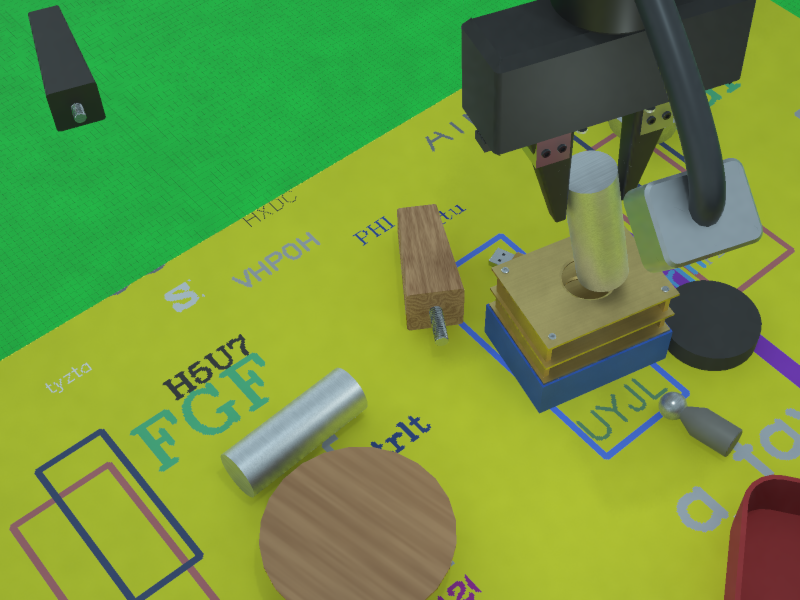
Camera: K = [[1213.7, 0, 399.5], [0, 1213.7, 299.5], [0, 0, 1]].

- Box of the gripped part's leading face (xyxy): [576, 250, 628, 291]
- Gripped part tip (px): [602, 271]
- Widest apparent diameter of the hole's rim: 53 px
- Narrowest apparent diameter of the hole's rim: 40 px
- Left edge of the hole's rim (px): [562, 273]
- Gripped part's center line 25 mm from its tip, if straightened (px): [608, 240]
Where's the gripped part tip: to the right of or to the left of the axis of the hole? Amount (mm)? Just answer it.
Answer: 7 mm right
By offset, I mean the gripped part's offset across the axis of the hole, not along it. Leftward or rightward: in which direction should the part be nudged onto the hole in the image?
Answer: Leftward
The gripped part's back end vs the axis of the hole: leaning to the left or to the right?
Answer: Left
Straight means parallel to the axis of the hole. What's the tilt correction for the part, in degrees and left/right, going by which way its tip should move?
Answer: 11° left
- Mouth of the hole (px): [588, 277]
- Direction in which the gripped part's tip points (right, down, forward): [0.22, 0.59, 0.78]
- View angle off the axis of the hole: 40°
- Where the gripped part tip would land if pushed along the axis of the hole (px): [601, 278]
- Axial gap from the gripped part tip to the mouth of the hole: 6 mm
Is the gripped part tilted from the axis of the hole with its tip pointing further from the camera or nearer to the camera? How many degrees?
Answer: 4° further
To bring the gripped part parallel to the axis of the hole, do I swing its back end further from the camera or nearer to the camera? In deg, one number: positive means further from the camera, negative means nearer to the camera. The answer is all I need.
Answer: 4
